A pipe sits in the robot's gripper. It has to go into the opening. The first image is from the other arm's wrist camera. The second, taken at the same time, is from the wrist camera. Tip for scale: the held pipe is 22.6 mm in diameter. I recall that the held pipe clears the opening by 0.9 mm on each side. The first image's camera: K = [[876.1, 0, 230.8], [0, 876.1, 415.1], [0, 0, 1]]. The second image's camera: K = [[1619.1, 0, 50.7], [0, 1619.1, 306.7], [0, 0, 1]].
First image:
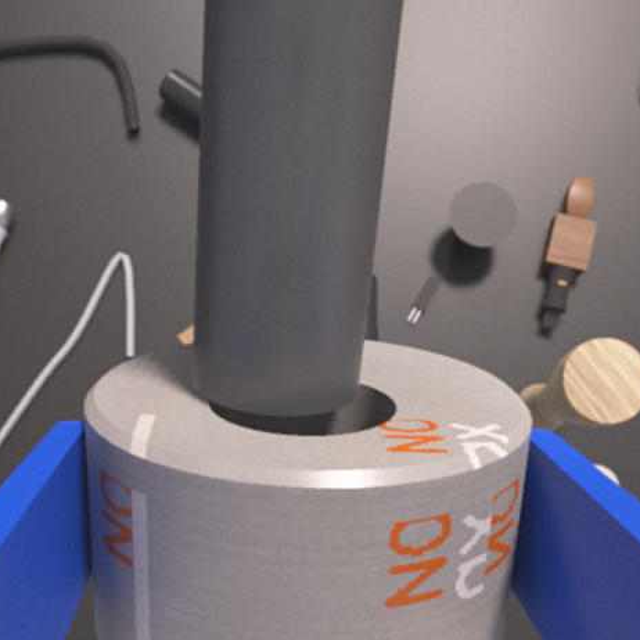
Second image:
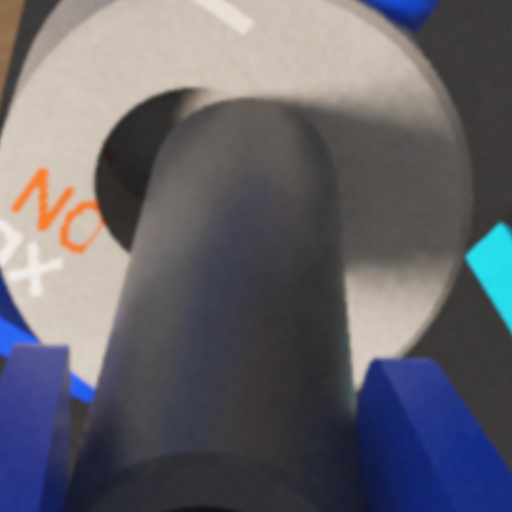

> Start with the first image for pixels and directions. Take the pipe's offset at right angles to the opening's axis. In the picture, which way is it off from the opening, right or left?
left
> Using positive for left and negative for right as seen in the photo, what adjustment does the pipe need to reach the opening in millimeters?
-3.7 mm
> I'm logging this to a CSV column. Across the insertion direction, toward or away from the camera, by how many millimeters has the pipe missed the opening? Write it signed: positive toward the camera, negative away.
-5.0
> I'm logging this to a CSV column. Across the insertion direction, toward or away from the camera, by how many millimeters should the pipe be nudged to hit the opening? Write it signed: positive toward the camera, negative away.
5.0
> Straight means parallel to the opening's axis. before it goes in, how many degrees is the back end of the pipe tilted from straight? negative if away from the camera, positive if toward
+4°
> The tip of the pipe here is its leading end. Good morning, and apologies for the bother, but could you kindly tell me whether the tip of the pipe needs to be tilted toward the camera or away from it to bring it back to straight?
Toward
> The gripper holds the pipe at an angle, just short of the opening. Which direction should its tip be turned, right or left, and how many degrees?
Right, 3 degrees
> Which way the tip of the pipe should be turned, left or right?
It should be turned to the right.
